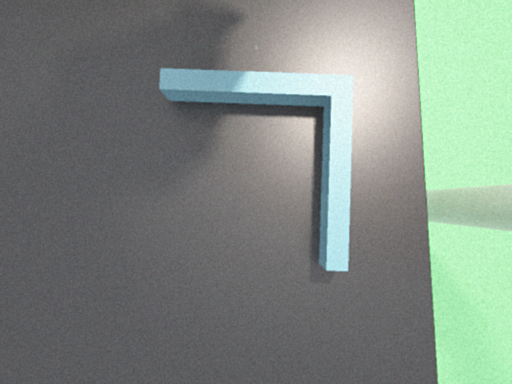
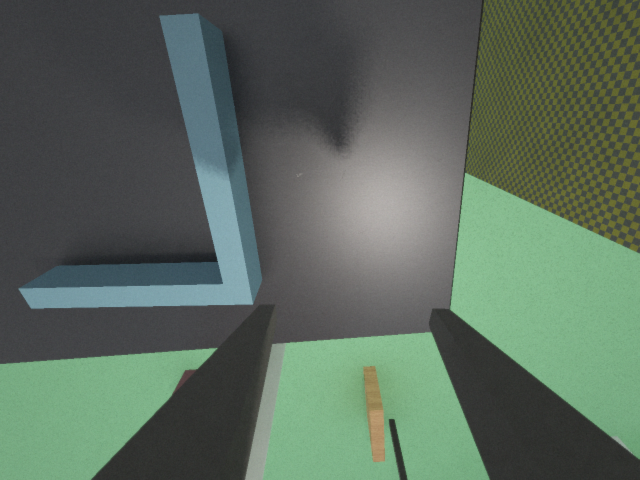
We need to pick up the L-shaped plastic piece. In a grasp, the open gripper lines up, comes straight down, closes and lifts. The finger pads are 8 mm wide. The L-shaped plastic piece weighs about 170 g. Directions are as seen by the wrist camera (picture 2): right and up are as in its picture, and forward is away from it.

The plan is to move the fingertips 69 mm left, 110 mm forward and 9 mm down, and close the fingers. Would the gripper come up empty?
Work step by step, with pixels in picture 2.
Open fingertips: (208, 285) and (279, 287)
Their height above the table: 20 mm
Way in: a finger hits the L-shaped plastic piece at (203, 298).
Answer: Yes.

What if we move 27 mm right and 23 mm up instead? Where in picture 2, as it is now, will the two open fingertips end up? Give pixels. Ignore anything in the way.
(353, 248) and (508, 251)

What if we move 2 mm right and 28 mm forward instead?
(290, 295) and (408, 298)

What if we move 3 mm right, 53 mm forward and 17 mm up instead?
(297, 254) and (395, 256)

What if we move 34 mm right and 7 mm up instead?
(371, 293) and (526, 296)

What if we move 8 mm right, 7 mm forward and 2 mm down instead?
(300, 311) and (444, 314)

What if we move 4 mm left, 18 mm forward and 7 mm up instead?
(273, 284) and (403, 287)

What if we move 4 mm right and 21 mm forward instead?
(292, 299) and (419, 302)

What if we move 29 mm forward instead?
(286, 296) and (404, 298)
